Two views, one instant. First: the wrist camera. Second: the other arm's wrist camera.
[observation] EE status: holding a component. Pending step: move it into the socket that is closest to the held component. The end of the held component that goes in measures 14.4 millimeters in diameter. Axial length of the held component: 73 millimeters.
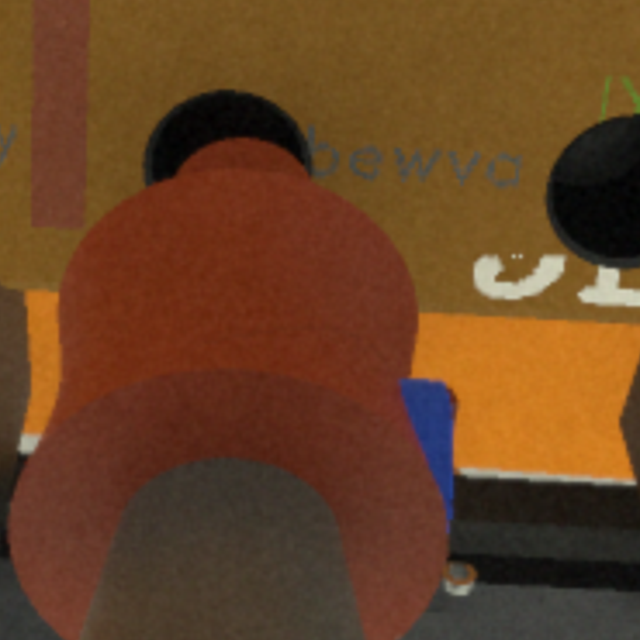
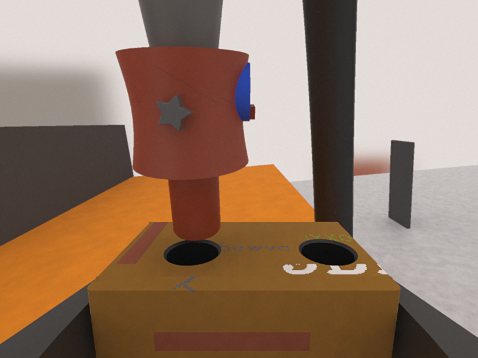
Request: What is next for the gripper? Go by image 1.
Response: Tilt the component's tail end 8° toward the camera, pivoting on its tip. Shift the component 1.7 mm left. Then push it straight in.
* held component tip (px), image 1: (243, 197)
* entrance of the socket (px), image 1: (227, 170)
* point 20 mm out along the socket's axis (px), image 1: (222, 249)
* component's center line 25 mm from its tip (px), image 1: (236, 346)
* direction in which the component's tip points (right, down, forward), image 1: [0.01, -0.49, 0.87]
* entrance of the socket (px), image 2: (192, 251)
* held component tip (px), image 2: (197, 228)
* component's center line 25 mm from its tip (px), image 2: (191, 149)
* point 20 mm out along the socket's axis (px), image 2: (190, 189)
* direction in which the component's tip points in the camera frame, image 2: [0.00, 0.94, 0.33]
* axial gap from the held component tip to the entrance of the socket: 7.6 mm
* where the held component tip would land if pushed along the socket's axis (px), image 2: (198, 250)
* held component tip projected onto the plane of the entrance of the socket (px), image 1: (244, 170)
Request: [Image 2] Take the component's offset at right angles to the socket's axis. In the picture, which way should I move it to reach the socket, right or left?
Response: left
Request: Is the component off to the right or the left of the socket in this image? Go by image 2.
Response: The right
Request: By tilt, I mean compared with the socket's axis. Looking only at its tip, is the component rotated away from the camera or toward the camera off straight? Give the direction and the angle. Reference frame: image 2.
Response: Away from the camera, 8°
